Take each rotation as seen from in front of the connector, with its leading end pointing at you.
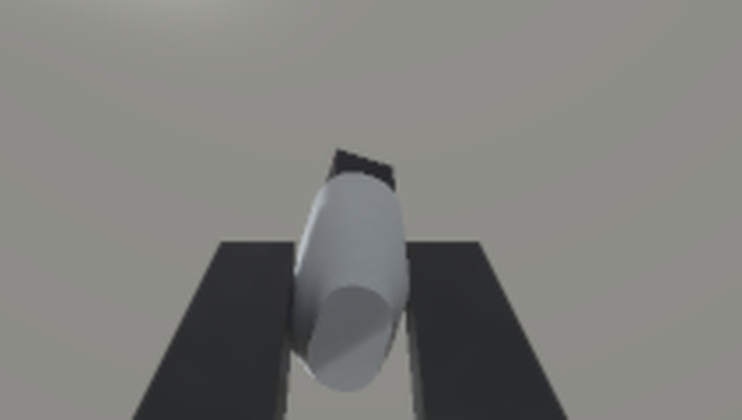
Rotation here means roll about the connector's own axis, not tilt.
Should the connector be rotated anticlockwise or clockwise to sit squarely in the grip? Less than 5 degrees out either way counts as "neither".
clockwise
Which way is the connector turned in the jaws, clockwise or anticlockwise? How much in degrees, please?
18 degrees anticlockwise
